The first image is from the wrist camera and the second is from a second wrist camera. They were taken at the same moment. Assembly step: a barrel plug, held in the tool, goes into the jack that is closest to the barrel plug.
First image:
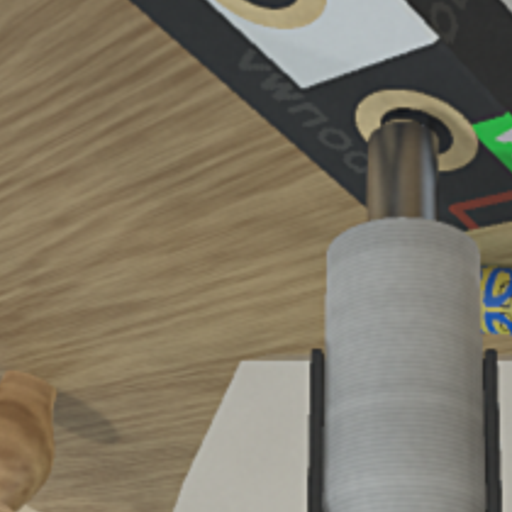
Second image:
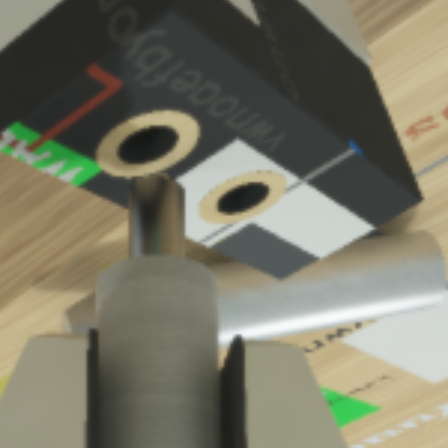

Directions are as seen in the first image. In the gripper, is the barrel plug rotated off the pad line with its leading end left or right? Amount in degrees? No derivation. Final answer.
0°
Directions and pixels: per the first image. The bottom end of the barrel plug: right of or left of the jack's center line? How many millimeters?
left, 1.0 mm
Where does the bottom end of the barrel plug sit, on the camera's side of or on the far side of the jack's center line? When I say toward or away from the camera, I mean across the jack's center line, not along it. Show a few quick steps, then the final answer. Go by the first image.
The first image: leading end at [402, 133], jack at [416, 131]
The second image: leading end at [157, 185], jack at [147, 145]
Let g be the gap along the axis, d the offset away from the first image's camera, and s the offset to the right in the first image
s ≈ -1.0 mm
In the first image it looks 0.5 mm out along the axis: 0.83 g + 0.56 d = 0.5
In the second image it looks 3.9 mm out along the axis: 0.85 g - 0.48 d - 0.22 s = 3.9
Solving: g = 2.6 mm, d = -3.0 mm
Final answer: camera's side
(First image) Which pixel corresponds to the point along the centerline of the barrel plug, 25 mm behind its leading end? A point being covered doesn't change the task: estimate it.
[403, 430]
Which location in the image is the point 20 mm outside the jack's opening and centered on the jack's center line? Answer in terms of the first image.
[345, 346]
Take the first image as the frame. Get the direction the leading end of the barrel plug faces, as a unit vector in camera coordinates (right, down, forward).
[0.00, -0.94, 0.33]
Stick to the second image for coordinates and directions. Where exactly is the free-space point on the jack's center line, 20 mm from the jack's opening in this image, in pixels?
[208, 328]
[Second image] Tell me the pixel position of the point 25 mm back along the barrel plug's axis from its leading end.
[157, 423]
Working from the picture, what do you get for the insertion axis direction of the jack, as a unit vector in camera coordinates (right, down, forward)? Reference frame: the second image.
[-0.27, -0.92, 0.29]
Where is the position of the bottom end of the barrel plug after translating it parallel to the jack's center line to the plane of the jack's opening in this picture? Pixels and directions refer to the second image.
[149, 162]
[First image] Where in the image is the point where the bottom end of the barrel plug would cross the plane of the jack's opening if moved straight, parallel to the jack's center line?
[411, 106]
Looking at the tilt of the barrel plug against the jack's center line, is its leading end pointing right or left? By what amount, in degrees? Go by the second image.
right, 15°
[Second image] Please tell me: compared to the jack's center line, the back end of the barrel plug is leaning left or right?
left
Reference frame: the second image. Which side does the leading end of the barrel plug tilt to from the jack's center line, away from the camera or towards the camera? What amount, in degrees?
away, 4°
